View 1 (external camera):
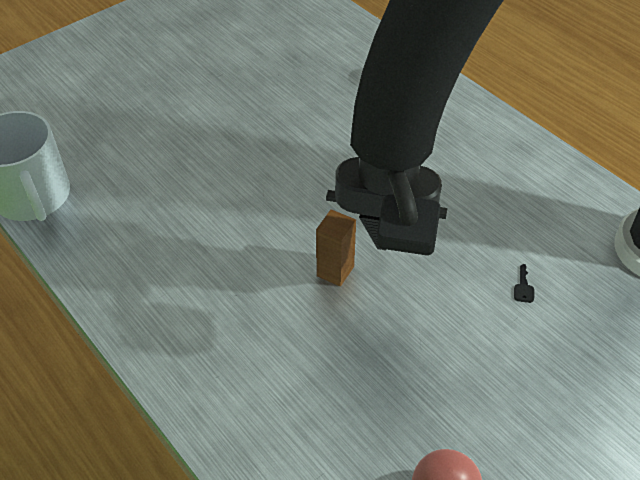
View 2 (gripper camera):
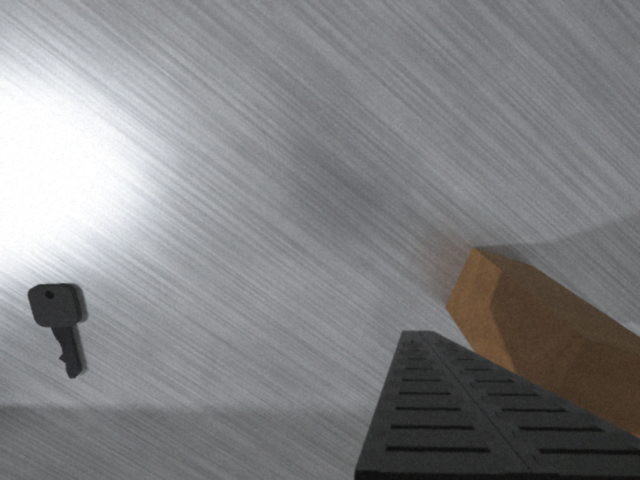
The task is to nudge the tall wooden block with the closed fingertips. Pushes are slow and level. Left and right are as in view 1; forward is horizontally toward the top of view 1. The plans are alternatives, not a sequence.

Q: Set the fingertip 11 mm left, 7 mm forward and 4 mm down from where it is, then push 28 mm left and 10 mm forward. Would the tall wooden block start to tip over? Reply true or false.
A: true

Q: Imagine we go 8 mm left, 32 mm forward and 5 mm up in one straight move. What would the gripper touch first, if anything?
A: Nothing

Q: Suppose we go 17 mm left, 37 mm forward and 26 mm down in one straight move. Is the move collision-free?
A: No

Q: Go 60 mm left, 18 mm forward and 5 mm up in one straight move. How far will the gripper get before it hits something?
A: About 27 mm
